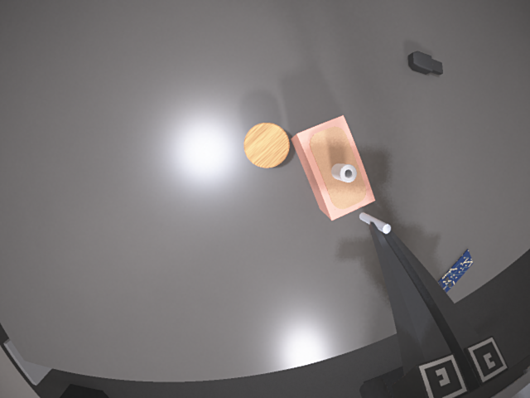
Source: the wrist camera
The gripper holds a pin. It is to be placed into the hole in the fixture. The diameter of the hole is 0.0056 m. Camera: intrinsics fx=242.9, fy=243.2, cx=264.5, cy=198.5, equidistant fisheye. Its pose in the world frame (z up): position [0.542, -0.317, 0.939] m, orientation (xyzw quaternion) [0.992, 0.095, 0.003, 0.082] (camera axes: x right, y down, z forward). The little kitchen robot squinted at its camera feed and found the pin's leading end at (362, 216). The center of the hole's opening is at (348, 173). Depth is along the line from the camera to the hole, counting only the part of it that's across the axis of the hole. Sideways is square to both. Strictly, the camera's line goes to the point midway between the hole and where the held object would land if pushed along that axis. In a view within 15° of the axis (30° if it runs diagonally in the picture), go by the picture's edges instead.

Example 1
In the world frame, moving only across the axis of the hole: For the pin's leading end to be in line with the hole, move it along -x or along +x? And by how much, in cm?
1.57 cm -x
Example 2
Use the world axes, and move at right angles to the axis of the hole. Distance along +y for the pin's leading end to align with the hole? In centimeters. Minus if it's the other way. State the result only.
2.67
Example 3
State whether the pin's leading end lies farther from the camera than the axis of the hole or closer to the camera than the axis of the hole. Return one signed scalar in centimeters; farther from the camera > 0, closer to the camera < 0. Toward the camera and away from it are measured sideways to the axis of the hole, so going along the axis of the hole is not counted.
2.00
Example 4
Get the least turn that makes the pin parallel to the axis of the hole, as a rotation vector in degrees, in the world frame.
[2, -1, 0]
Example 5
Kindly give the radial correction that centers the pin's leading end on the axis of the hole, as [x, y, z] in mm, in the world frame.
[-15.7, 26.7, 0.0]
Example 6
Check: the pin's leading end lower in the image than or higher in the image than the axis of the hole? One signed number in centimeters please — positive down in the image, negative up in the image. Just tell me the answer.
2.36
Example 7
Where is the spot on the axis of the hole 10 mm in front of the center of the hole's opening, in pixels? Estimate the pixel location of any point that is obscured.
(353, 174)
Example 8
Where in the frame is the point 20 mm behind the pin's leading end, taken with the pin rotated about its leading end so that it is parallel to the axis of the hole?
(374, 223)
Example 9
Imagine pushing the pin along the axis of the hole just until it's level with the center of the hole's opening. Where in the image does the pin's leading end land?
(360, 214)
